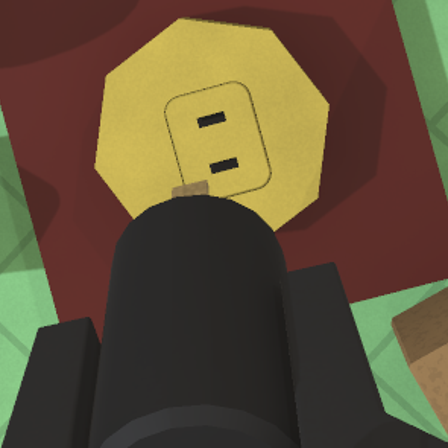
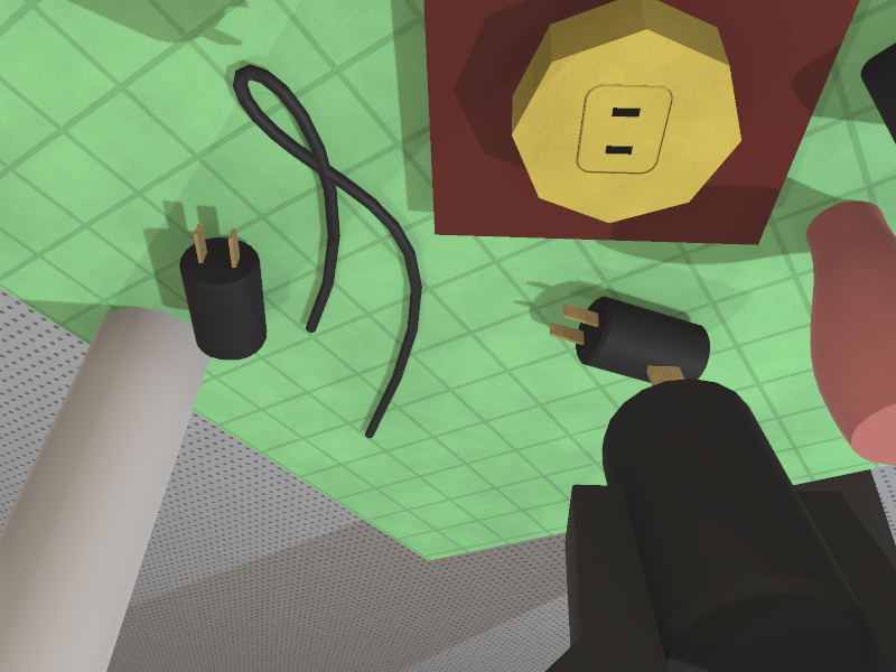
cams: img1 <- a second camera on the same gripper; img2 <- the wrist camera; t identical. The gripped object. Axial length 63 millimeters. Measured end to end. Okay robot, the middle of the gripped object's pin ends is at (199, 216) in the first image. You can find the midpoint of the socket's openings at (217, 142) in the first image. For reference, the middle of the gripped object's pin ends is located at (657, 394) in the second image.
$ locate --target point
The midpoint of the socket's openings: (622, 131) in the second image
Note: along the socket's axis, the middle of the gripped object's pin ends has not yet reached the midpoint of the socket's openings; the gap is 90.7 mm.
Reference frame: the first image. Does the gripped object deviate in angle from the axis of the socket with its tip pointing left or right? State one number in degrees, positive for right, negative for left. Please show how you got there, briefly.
Tip at (199, 216)
50 mm back along its center line: (201, 429)
If it were straight, that would be at (178, 301)
The difference has a component of 20.7 px right
At about 7.68 px/mm, that's 20.7 / 7.68 = 2.7 mm
Its rear end leans asin(2.7 / 50) = 3° that way, so its tip points left
=> -3

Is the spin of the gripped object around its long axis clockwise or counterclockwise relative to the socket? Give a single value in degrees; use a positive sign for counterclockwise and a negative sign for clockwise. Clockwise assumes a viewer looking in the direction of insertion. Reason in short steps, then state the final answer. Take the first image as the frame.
Across its tip, its midline runs from (182, 220) to (216, 212)
Matched to the socket, that would run from (182, 220) to (216, 211)
So it's rolled about 1° clockwise
=> -1

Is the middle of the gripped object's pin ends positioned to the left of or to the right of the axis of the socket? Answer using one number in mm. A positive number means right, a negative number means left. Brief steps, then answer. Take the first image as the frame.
Tip at (199, 216), socket at (217, 142)
Gap along the axis ≈ 90.7 mm
Pushed straight in, it lands at (218, 141)
Its miss has a component of 0.4 px right
Scale that way ≈ 3.72 px/mm
Offset = 0.4 / 3.72 = 0.1 mm
=> +0.1

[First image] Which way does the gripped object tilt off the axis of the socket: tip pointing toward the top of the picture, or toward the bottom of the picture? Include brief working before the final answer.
Tip at (199, 216)
50 mm back along its center line: (201, 429)
If it were straight, that would be at (178, 301)
The difference has a component of 136.7 px toward the bottom of the picture
At about 7.74 px/mm, that's 136.7 / 7.74 = 17.7 mm
Its rear end leans asin(17.7 / 50) = 21° that way, so its tip points toward the top of the picture
=> Up

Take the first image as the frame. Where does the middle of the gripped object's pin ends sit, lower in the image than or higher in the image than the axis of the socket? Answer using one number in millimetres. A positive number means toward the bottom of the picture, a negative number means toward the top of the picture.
-0.2
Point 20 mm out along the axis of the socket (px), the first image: (214, 154)
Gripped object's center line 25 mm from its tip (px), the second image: (688, 473)
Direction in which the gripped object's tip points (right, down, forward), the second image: [0.02, -0.50, 0.87]
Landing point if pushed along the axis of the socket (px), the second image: (621, 132)
